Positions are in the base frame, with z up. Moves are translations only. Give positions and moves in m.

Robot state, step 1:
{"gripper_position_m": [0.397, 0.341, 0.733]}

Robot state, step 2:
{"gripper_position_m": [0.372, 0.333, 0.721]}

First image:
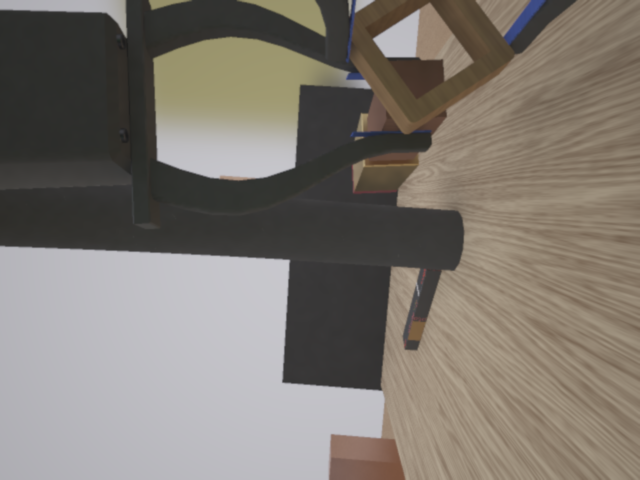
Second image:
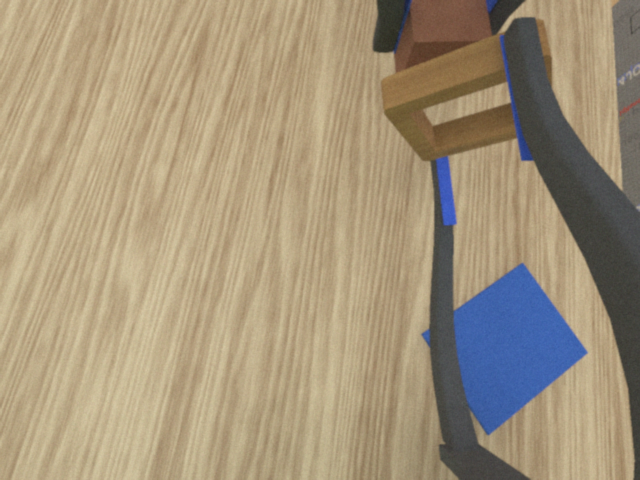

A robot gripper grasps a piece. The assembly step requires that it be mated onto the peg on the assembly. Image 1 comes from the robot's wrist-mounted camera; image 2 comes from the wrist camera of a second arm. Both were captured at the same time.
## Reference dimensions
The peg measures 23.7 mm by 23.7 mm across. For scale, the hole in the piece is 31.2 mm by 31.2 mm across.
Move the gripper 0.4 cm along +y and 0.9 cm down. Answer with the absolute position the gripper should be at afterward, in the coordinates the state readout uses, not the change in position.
[0.372, 0.337, 0.712]
